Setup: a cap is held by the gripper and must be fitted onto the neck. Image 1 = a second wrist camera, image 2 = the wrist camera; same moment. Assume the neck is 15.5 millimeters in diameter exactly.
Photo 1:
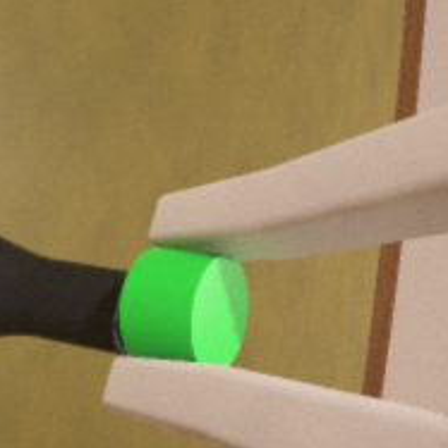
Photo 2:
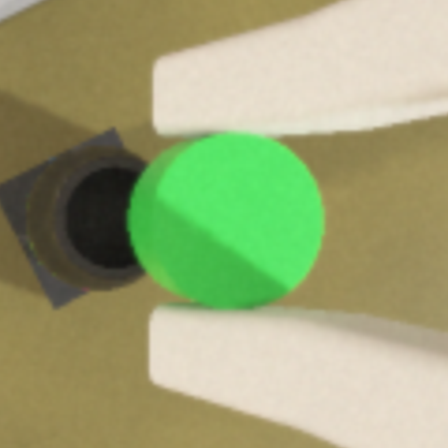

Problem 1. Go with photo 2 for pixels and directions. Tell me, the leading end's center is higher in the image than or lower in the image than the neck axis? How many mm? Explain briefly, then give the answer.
Leading end at (209, 218), neck at (116, 217)
Gap along the axis ≈ 8.0 mm
Pushed straight on, it lands at (200, 218)
Its miss has a component of 1.0 px down in the image
Scale that way ≈ 8.03 px/mm
Offset = 1.0 / 8.03 = 0.1 mm
Final answer: lower, 0.1 mm
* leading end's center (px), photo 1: (150, 305)
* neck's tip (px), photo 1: (133, 314)
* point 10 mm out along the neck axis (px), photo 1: (183, 323)
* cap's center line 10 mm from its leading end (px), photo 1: (202, 312)
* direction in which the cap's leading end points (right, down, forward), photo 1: [-0.88, -0.09, 0.47]
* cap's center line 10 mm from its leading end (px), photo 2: (230, 220)
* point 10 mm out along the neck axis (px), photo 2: (121, 217)
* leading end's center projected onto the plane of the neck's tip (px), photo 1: (109, 298)
